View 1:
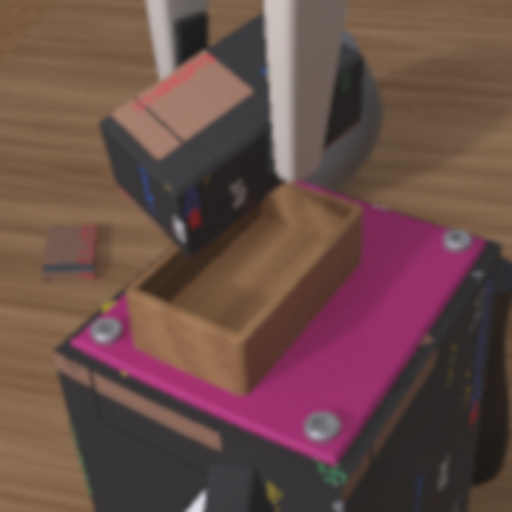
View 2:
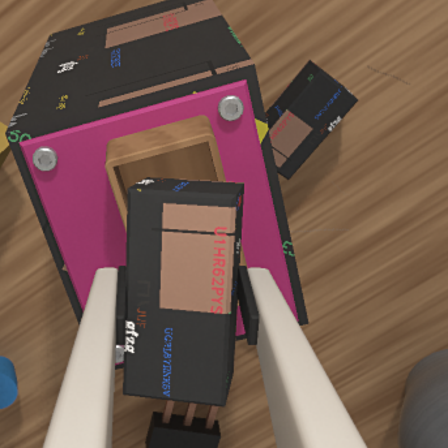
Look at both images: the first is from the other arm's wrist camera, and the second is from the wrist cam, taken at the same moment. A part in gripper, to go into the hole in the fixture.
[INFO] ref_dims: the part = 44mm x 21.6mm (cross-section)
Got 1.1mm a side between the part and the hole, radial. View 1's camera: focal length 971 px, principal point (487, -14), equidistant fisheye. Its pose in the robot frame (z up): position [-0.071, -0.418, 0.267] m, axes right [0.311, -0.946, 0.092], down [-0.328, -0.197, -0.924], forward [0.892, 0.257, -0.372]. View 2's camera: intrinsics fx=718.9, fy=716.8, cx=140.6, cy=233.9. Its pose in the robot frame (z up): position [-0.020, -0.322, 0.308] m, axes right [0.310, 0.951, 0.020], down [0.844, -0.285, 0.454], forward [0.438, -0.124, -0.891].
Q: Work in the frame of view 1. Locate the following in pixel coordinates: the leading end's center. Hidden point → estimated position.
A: (241, 157)
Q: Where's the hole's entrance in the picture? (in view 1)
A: (250, 247)
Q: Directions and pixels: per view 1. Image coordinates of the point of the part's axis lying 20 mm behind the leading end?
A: (233, 88)
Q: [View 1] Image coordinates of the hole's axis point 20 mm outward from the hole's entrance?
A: (247, 164)
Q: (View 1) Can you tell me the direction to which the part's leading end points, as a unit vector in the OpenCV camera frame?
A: [-0.12, 0.73, 0.67]
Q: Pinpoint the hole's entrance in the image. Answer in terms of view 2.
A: (183, 235)
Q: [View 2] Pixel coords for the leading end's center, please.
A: (191, 275)
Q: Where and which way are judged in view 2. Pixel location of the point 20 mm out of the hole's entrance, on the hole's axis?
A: (189, 275)
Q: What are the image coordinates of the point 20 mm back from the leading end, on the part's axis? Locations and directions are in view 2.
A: (176, 299)
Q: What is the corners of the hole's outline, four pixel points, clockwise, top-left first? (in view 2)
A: (112, 166), (208, 141), (247, 298), (161, 319)
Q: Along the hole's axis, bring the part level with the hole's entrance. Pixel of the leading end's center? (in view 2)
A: (184, 231)
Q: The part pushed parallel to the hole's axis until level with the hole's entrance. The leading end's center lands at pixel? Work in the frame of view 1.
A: (245, 248)
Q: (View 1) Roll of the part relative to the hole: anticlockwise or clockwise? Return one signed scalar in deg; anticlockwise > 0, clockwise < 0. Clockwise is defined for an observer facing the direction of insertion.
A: -16
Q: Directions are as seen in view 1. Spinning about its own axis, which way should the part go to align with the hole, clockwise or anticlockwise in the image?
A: It should go anticlockwise.
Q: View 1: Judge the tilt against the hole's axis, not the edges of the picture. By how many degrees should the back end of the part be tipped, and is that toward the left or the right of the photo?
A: 3°, toward the right.
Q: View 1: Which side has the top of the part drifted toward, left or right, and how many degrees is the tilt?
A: Left, 3°
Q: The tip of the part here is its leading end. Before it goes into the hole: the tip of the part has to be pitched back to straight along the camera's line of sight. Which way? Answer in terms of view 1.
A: Toward the lens
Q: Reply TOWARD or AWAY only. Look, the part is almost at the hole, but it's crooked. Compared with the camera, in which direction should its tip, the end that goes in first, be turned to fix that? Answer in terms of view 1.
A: TOWARD
